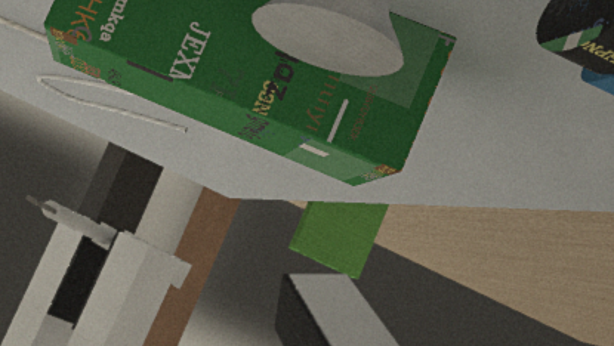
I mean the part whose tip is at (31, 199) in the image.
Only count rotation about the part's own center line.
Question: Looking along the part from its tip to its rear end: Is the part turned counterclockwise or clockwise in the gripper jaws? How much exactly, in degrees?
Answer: clockwise, 4.6°

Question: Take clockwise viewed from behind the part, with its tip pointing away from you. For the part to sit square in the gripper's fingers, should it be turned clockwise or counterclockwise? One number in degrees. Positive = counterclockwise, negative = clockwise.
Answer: -4.6
